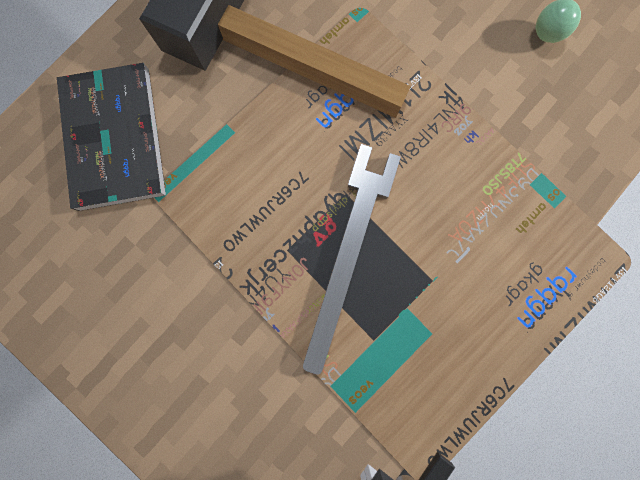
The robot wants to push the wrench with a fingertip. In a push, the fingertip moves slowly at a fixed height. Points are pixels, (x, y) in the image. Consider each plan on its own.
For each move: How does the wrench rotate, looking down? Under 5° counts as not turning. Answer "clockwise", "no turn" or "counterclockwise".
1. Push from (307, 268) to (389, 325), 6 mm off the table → counterclockwise
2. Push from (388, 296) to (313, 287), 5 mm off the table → clockwise
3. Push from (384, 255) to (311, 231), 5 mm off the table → counterclockwise
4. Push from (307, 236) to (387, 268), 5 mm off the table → counterclockwise
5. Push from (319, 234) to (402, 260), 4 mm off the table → clockwise
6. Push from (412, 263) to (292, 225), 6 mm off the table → counterclockwise
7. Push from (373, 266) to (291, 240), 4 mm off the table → clockwise
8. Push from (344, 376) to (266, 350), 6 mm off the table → clockwise
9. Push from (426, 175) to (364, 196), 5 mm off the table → counterclockwise
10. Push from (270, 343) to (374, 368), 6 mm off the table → counterclockwise
